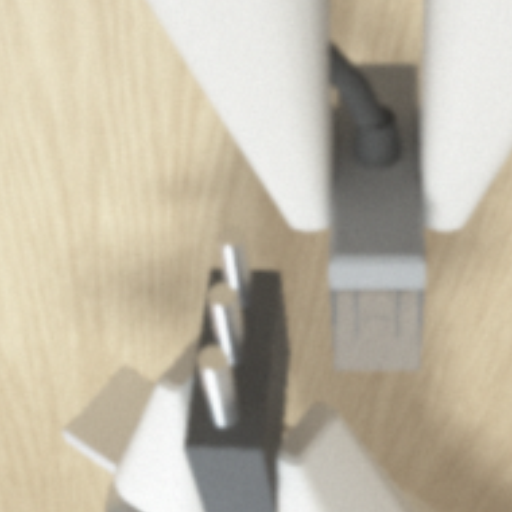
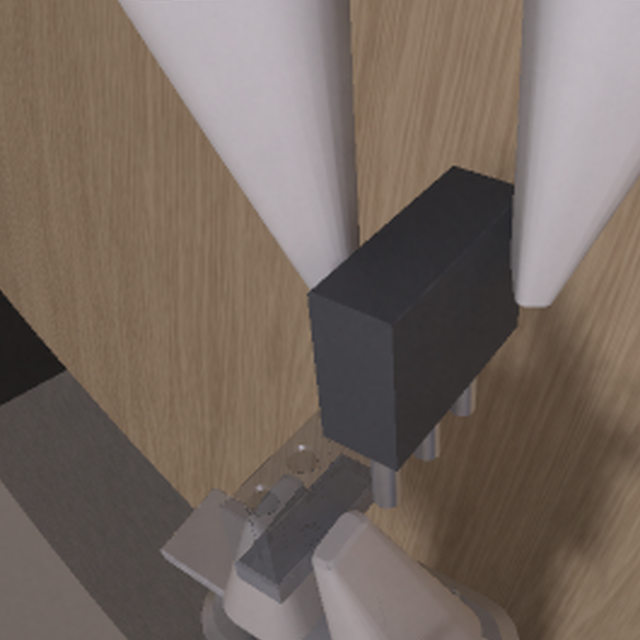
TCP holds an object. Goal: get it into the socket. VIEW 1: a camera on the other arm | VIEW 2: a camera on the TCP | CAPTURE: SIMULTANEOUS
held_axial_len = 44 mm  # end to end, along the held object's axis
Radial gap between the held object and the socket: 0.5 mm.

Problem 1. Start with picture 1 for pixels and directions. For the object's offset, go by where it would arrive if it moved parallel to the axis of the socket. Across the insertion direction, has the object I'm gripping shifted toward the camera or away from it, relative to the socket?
It has shifted away from the camera.
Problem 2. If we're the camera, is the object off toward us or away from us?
away from us
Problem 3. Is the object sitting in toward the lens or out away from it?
out
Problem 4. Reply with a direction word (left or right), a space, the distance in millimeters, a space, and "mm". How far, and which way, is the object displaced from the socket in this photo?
left 24 mm
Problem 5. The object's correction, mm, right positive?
24 mm
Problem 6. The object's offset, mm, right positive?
-24 mm
